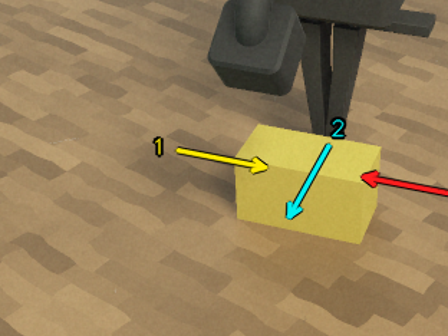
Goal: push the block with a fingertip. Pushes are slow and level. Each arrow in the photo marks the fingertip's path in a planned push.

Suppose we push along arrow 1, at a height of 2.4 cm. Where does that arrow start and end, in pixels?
From [178, 150] to [264, 167]

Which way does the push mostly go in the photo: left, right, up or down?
right

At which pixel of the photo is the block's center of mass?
[308, 183]

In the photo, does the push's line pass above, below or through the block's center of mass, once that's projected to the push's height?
Through it

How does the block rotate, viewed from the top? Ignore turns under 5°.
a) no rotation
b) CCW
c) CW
a
